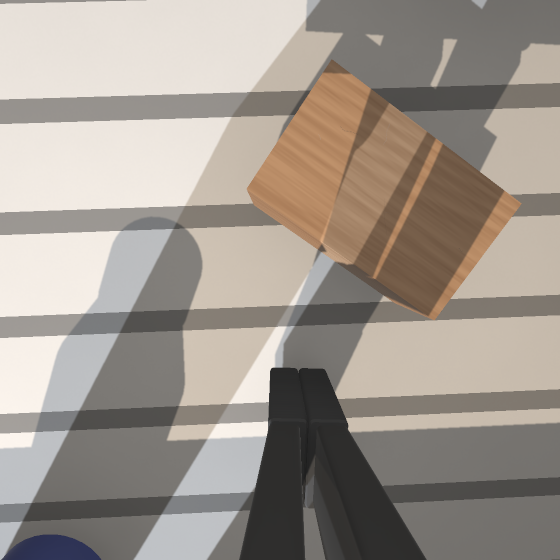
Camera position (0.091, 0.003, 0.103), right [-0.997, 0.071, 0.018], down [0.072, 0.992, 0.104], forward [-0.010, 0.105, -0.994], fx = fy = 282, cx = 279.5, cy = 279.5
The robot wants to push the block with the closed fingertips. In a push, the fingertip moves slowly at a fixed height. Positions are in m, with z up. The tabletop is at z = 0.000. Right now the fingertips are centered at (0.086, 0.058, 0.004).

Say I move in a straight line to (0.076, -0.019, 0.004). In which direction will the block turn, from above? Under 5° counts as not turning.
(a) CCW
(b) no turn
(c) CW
c

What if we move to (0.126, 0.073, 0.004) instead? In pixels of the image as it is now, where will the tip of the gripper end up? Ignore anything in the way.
(193, 446)

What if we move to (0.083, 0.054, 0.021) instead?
(312, 415)
